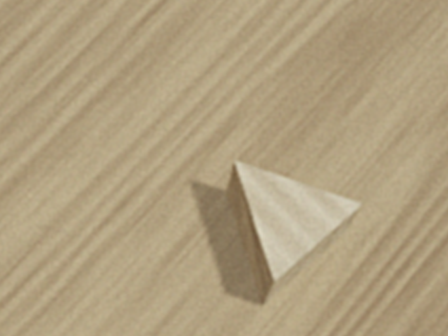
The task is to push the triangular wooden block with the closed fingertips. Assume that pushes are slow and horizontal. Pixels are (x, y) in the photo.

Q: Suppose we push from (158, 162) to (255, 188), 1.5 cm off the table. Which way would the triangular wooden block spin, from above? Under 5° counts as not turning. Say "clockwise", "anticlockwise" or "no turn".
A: clockwise
